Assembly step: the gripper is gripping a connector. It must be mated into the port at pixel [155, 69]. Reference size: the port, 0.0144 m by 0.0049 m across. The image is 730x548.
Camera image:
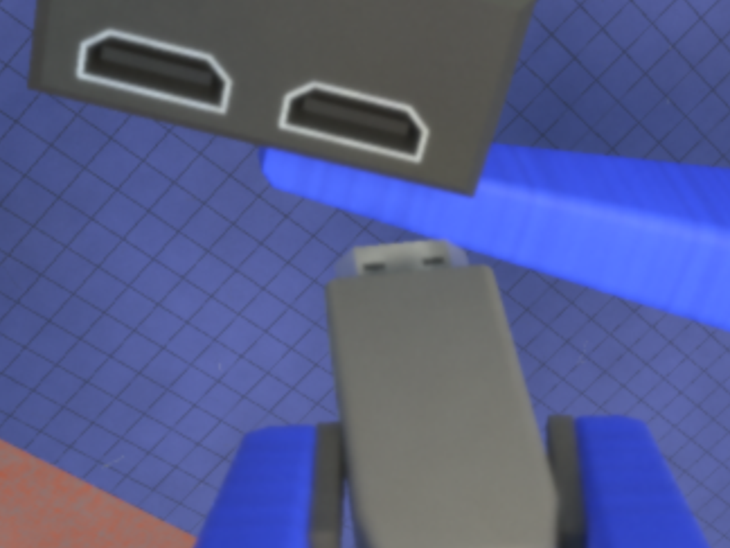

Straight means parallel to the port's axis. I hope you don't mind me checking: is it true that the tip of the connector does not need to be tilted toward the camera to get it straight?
Yes

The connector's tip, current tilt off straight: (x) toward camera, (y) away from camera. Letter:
x

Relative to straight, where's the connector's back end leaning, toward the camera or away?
It's leaning away from the camera.

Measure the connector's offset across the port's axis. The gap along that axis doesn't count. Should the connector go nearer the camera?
Yes

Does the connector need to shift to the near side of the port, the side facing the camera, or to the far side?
near

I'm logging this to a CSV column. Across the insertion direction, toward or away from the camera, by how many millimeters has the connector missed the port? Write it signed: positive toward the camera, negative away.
-12.6

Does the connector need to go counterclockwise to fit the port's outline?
No

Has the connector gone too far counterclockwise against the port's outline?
Yes

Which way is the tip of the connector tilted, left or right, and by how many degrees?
Left, 7 degrees

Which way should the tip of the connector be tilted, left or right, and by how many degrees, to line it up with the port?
Right, 7 degrees

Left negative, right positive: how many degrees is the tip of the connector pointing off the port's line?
-7°

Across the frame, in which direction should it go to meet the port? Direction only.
left
